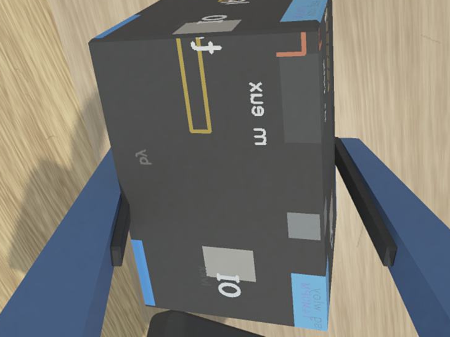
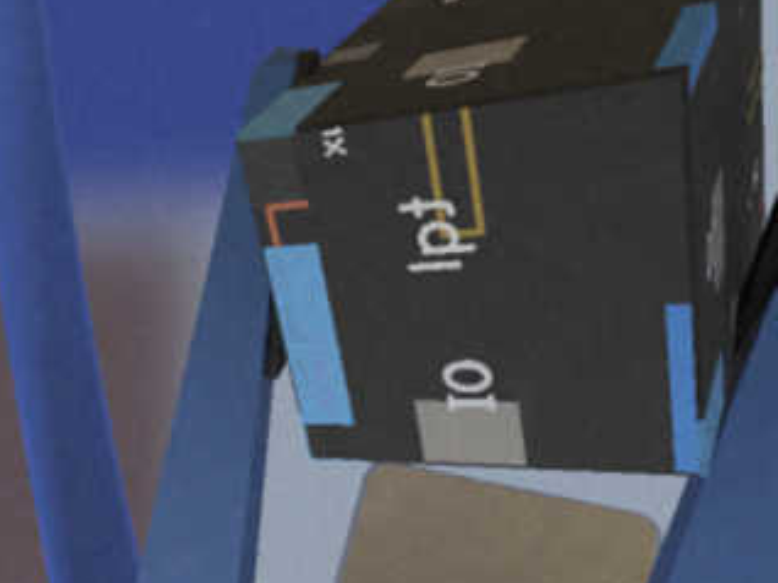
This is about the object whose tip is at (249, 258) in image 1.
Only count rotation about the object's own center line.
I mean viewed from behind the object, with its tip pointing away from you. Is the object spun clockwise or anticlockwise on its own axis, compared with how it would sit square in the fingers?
clockwise
